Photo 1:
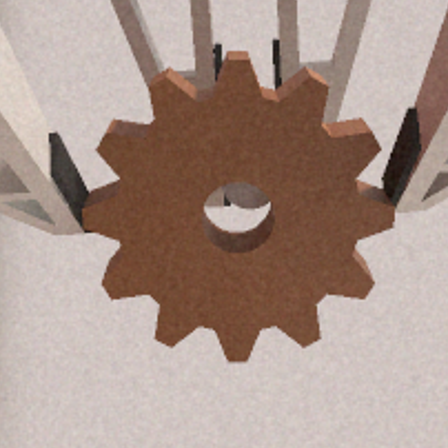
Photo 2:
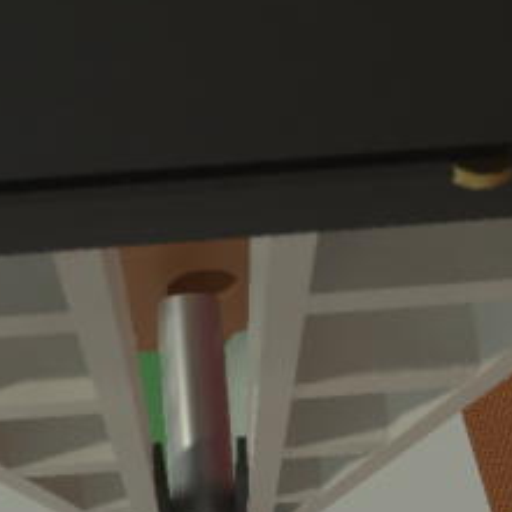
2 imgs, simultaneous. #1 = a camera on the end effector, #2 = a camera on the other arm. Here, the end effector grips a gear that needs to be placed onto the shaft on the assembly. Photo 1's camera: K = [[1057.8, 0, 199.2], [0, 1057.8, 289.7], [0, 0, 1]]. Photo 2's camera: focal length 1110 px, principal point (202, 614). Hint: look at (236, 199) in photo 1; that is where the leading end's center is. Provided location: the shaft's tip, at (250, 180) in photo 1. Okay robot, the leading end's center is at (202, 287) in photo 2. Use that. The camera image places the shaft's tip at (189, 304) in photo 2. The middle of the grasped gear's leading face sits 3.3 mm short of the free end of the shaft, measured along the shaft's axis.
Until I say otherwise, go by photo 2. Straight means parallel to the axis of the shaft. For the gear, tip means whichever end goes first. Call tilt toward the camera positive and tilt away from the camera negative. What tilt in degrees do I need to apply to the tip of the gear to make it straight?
-7°
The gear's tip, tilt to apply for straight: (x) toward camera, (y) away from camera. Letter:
y
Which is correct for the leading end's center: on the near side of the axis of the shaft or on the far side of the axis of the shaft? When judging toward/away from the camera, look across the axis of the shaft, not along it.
Far side
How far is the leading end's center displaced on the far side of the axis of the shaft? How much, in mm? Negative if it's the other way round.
2.6
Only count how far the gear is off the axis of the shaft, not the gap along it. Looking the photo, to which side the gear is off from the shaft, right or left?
Right
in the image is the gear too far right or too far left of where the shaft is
too far right
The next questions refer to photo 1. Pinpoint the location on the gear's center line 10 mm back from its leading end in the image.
(237, 215)
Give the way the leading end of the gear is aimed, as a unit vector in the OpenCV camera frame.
[0.02, -0.33, 0.95]
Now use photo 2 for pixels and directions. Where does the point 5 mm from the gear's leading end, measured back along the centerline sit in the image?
(199, 256)
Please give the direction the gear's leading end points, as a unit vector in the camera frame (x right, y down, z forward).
[0.11, 0.98, -0.18]
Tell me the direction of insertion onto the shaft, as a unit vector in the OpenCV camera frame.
[0.07, 1.00, -0.05]
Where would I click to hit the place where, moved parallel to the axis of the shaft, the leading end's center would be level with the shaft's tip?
(204, 309)
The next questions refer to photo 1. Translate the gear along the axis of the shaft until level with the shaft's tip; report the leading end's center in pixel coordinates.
(237, 196)
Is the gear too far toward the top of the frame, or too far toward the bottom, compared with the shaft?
Too far toward the bottom
